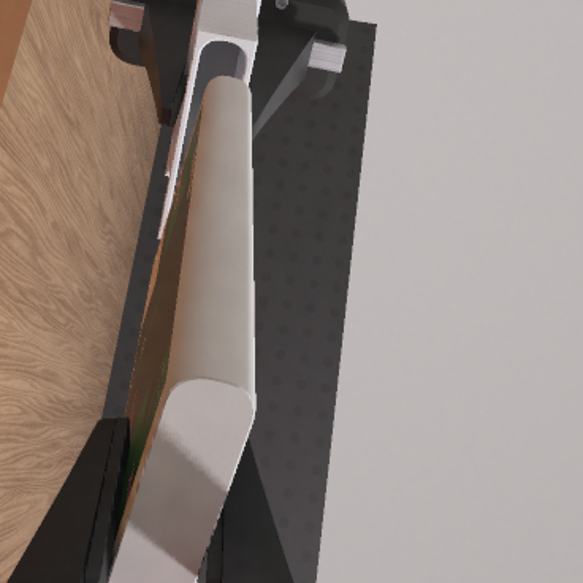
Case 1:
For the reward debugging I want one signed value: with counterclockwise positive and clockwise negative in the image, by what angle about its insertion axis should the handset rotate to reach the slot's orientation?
5°
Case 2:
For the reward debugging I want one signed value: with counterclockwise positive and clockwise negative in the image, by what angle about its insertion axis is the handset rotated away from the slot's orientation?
-5°
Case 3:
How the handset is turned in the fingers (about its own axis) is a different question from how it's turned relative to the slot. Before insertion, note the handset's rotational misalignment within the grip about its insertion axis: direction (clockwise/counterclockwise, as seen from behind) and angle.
Clockwise, 15°
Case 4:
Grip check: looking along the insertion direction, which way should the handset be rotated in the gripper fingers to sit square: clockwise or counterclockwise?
Counterclockwise
